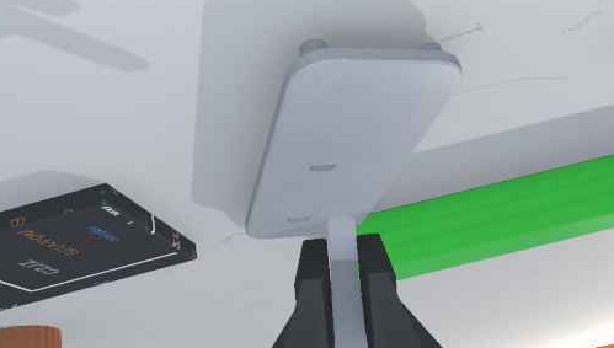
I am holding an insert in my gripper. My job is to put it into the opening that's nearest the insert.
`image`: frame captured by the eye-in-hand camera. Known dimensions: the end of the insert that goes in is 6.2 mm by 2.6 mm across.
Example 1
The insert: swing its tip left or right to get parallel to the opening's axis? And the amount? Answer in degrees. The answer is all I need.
Left, 7°

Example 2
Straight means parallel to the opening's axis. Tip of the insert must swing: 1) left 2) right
1

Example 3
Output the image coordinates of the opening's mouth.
(322, 168)

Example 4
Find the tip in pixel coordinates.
(339, 217)

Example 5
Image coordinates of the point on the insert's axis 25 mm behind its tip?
(349, 333)

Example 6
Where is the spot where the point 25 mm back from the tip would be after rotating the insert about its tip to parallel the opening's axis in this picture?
(364, 331)

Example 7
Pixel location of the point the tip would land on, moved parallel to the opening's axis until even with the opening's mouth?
(328, 167)

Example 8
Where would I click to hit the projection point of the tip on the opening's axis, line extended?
(333, 217)
